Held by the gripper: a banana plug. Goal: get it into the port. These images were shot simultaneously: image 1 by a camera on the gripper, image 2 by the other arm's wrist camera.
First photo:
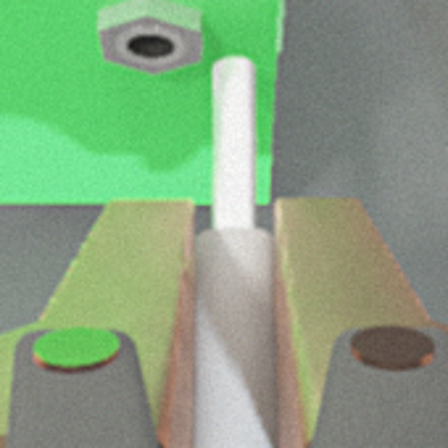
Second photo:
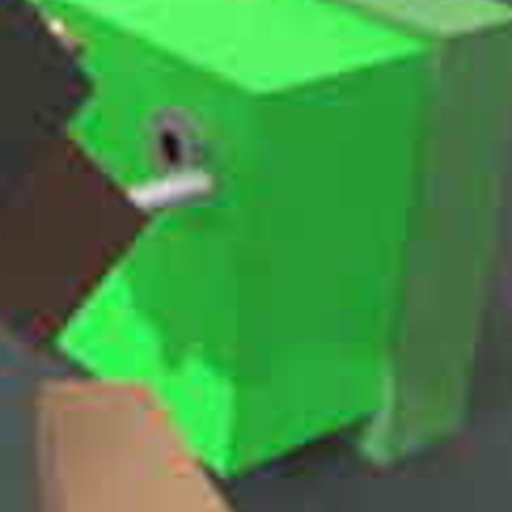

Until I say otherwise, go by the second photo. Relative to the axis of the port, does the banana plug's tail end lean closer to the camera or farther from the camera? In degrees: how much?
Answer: 0°
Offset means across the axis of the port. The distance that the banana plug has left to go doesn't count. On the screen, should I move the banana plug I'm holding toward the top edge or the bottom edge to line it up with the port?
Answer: top
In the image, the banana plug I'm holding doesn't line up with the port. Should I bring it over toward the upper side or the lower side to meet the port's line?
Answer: upper
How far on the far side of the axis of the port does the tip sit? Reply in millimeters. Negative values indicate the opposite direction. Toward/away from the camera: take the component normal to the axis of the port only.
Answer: -6.3
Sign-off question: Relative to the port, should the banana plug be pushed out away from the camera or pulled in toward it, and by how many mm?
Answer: Out away from the camera, 6.3 mm
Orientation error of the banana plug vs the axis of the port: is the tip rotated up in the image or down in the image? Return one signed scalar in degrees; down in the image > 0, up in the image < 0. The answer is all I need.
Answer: -1
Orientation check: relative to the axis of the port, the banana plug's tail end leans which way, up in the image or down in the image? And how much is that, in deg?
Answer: 1° down
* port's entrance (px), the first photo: [150, 46]
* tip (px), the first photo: [234, 63]
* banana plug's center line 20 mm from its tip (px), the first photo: [234, 262]
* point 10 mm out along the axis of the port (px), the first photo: [145, 140]
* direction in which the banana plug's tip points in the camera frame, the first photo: [-0.01, -0.86, 0.50]
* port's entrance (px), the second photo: [171, 148]
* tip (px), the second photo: [204, 183]
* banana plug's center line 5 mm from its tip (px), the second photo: [171, 194]
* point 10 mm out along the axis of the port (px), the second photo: [104, 167]
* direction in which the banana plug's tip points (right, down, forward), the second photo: [0.84, -0.25, 0.47]
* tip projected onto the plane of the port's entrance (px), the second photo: [212, 181]
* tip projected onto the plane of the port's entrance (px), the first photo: [234, 53]
